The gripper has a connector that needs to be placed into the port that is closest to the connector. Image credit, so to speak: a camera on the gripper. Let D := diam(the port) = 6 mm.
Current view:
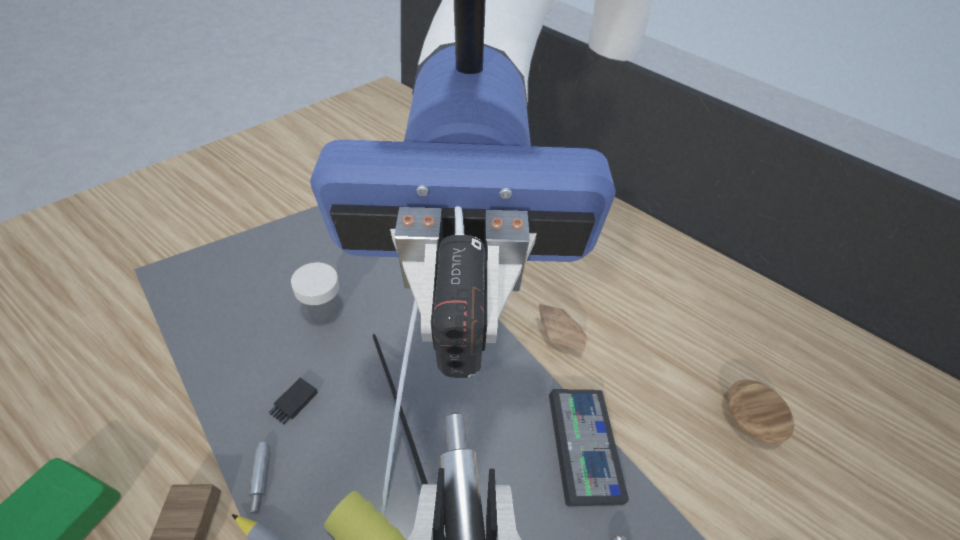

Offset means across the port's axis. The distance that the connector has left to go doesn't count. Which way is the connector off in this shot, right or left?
It's off to the right.
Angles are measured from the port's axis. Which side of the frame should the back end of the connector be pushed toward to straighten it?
Left
